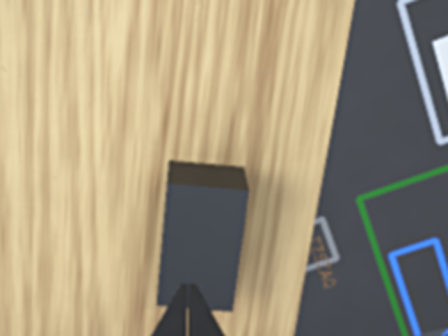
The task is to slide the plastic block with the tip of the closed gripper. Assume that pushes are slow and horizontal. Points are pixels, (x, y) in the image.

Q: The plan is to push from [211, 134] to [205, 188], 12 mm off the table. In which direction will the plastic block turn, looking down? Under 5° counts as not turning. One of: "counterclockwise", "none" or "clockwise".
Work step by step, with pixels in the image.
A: In the image, it goes mostly down.
The center of mass is at [200, 235].
The push's line passes through the center of mass.
Pushing down, through the center of mass, slides it with almost no turn.
Answer: none
